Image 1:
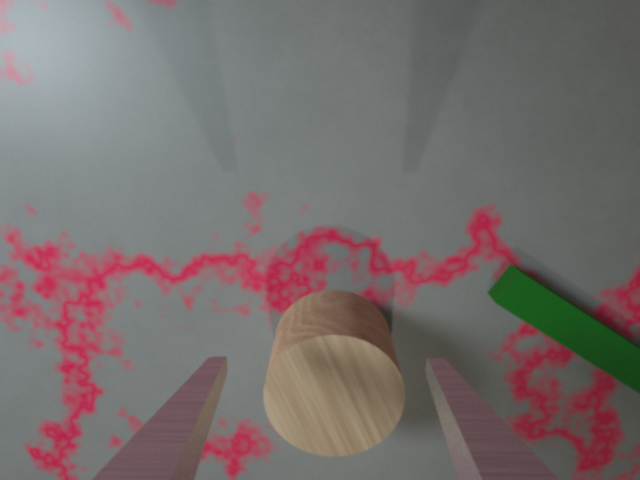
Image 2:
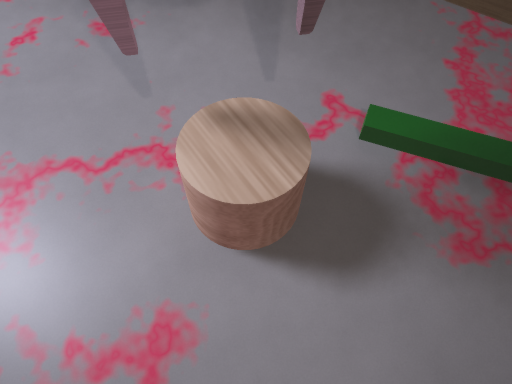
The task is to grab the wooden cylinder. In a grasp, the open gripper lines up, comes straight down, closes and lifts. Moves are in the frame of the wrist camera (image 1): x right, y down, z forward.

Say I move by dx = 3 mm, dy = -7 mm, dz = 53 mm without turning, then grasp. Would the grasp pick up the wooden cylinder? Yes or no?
No

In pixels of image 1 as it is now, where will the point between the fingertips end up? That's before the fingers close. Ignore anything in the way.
(331, 319)
